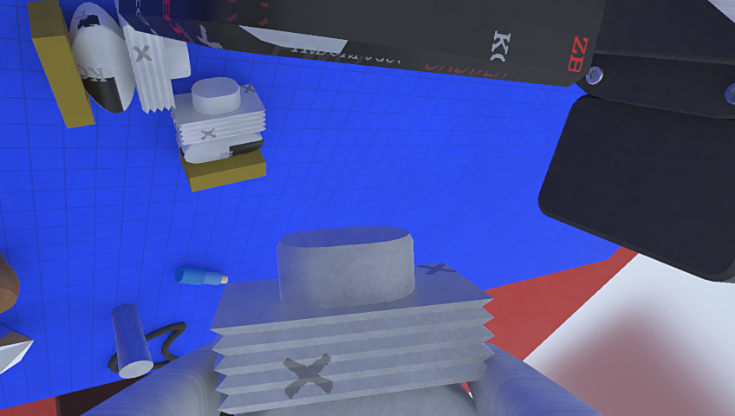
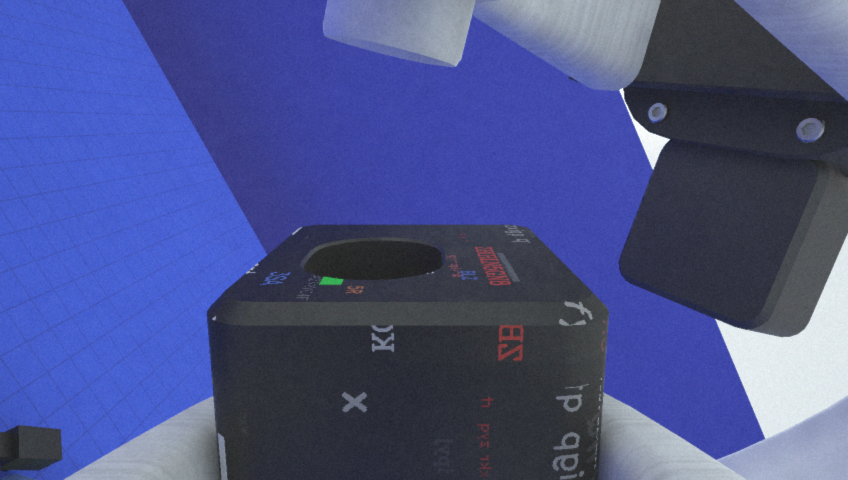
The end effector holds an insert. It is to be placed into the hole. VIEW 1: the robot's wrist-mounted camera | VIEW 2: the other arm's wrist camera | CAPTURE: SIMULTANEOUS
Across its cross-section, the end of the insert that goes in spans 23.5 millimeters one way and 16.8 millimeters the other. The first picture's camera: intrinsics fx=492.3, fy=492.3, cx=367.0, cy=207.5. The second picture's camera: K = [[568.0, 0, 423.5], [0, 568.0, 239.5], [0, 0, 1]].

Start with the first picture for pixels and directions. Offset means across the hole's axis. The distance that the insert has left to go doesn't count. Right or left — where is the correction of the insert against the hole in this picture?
Left

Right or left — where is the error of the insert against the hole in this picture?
Right

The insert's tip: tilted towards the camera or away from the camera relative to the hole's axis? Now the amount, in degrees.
away, 10°

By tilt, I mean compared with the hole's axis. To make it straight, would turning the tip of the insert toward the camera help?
Yes

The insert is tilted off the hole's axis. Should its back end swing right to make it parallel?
no

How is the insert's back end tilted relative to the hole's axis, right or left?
right

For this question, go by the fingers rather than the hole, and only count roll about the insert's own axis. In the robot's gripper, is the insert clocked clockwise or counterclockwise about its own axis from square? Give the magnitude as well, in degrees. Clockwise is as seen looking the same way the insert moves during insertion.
clockwise, 10°

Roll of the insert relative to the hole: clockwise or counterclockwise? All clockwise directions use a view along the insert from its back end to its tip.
counterclockwise

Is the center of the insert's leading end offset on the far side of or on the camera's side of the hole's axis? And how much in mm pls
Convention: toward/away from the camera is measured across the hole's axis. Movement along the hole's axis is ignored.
camera's side, 0.4 mm

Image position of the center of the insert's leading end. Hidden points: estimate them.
[345, 235]

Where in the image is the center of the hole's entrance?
[339, 56]

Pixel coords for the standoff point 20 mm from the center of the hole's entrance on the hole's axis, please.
[327, 180]

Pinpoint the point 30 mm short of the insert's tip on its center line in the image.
[354, 398]

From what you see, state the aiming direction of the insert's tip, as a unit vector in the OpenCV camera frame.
[-0.05, -0.99, -0.14]

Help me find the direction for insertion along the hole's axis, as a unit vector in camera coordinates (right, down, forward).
[0.12, -0.94, -0.30]

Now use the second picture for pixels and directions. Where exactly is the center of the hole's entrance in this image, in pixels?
[375, 255]

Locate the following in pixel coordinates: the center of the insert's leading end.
[388, 51]

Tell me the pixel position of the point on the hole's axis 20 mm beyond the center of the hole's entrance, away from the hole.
[373, 120]

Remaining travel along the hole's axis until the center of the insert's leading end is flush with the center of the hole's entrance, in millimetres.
29.2 mm

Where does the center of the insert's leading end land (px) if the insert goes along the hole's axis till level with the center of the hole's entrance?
[390, 260]

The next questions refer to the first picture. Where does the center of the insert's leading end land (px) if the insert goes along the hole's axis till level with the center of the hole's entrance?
[365, 59]

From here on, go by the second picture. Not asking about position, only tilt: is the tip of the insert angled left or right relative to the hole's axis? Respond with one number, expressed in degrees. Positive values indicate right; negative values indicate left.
-13

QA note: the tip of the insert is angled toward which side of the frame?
Left
